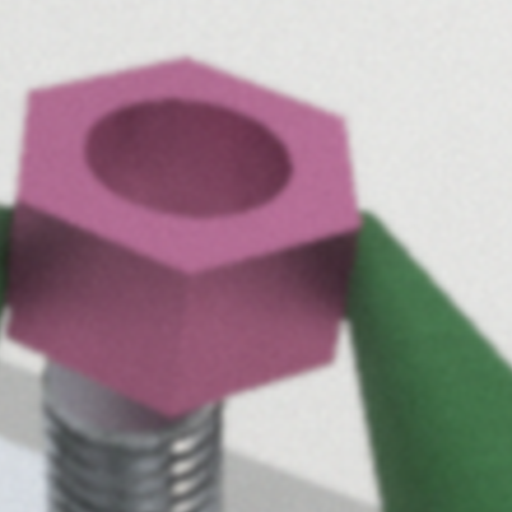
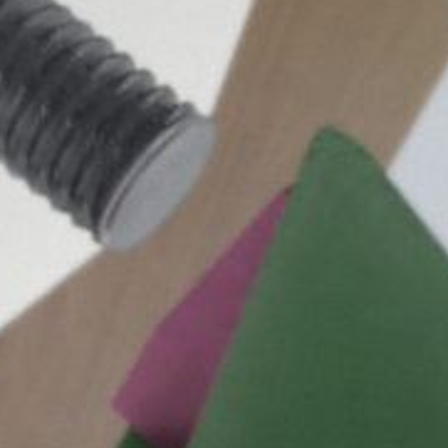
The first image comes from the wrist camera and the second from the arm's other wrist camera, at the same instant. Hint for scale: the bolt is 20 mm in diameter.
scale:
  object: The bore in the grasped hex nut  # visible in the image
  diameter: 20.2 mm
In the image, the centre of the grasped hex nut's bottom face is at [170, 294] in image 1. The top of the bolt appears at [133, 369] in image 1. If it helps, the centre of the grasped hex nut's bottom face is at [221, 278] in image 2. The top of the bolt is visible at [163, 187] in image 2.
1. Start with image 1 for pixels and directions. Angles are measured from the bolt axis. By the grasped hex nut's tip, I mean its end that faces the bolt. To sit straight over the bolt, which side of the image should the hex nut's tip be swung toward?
Right
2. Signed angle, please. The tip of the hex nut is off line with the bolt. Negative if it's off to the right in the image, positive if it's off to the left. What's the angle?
5°
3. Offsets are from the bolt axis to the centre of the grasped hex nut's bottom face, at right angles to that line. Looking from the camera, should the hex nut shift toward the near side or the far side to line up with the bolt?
Far side
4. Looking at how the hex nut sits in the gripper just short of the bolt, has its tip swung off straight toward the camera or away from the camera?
Its tip has swung 4° toward the camera.
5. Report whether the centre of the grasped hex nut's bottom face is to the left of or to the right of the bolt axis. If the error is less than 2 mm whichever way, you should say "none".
Right
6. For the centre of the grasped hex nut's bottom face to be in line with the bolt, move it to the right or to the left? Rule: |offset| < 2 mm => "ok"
Left
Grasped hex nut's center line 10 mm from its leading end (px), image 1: [180, 214]
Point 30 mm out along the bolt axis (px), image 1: [133, 142]
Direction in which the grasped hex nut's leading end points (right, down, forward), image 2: [-0.75, -0.65, 0.04]
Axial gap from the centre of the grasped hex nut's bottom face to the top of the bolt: 12.0 mm
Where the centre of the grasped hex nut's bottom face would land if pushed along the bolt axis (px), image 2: [141, 214]
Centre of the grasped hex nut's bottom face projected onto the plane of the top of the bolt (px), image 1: [169, 380]
